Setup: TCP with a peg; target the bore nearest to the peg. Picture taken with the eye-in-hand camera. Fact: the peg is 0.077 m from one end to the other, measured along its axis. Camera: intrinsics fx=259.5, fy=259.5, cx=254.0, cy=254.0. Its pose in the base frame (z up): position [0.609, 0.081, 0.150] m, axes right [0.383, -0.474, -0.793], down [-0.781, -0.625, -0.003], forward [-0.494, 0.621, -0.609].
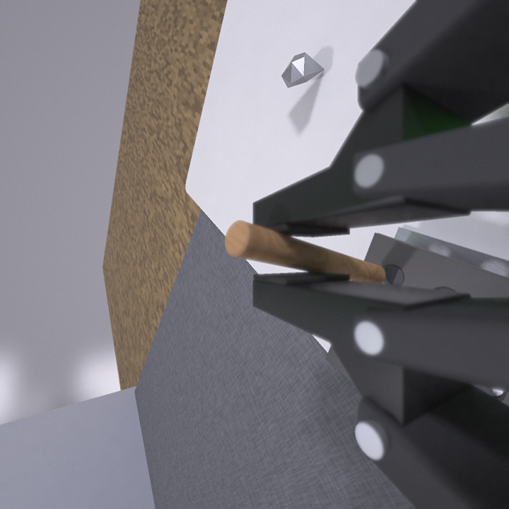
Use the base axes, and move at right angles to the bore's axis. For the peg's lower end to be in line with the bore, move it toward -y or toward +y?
-y
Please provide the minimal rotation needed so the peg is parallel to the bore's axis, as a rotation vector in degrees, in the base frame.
[2, -10, 0]
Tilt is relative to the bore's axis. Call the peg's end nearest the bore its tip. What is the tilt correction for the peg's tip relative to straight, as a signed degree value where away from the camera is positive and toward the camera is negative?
-6.6°
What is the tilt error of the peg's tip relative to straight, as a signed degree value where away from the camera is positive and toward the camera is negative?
+6.6°
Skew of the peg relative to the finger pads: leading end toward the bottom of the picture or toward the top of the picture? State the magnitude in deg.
down, 9.4°
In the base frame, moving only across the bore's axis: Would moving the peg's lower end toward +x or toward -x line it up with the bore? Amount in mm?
+x, 1.2 mm
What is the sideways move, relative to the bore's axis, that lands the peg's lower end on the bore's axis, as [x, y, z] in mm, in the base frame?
[1.2, -2.8, 0.0]
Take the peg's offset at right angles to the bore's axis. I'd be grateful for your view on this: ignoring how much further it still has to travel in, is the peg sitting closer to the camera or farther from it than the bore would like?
farther
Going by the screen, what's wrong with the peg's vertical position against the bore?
It's high
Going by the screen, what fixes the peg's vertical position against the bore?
Bring it lower
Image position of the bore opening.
[391, 276]
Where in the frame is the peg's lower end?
[375, 275]
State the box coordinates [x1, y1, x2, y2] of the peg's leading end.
[366, 266, 384, 283]
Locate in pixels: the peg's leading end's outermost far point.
[366, 275]
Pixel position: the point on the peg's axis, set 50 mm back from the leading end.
[306, 256]
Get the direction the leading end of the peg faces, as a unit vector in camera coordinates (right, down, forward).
[0.72, 0.16, 0.67]
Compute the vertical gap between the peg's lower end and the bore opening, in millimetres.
7.8 mm
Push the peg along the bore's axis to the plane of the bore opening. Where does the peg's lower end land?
[384, 274]
